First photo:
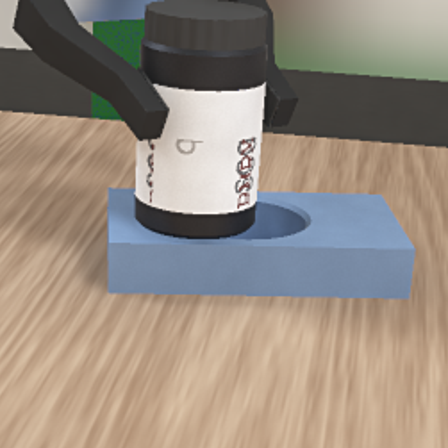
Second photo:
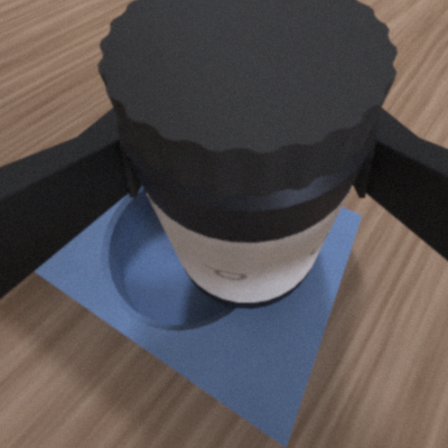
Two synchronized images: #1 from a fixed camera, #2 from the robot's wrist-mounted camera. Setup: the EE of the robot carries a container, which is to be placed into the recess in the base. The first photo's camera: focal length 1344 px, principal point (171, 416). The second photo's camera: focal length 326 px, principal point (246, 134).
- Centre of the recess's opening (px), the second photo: (187, 234)
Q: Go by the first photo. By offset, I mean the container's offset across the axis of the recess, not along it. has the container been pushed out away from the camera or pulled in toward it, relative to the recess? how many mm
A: pulled in toward the camera, 13.0 mm
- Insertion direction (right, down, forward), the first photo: [-0.04, 0.89, 0.45]
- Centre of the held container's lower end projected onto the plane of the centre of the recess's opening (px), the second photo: (247, 235)
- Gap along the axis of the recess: 0.4 mm
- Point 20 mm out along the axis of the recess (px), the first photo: (241, 172)
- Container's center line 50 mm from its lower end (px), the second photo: (247, 164)
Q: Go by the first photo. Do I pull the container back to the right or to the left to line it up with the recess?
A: right
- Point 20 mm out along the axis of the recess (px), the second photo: (179, 212)
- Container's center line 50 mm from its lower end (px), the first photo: (200, 108)
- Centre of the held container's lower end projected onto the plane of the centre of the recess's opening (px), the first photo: (194, 222)
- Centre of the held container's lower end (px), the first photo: (194, 221)
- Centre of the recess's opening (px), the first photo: (238, 215)
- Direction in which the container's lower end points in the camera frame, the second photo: [0.00, 0.62, 0.78]
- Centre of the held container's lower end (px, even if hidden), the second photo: (247, 234)
